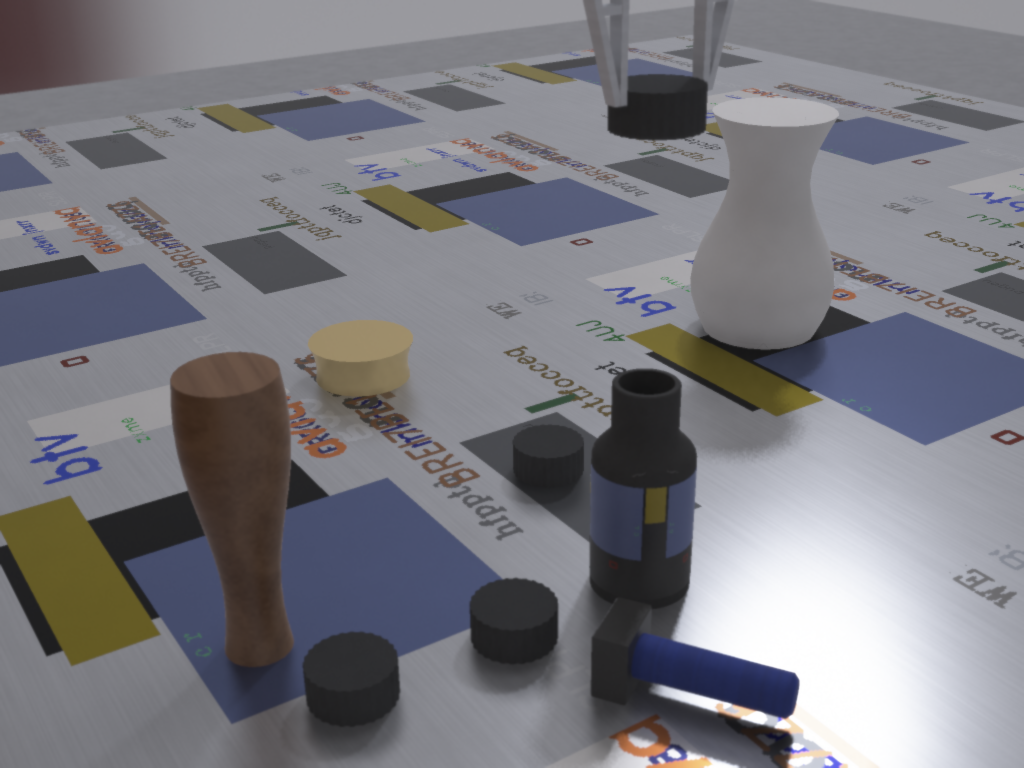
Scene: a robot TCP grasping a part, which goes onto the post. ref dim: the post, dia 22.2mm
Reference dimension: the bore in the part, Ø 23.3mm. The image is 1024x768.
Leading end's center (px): [656, 129]
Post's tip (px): [646, 382]
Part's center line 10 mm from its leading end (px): [657, 94]
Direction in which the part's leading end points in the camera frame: [0.02, 0.91, 0.42]
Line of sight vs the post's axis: 64 deg
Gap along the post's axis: 81.7 mm
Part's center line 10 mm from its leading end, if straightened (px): [657, 94]
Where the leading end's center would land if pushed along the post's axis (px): [646, 384]
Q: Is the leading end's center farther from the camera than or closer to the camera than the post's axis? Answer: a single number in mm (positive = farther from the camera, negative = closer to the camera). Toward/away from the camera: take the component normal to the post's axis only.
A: -1.5
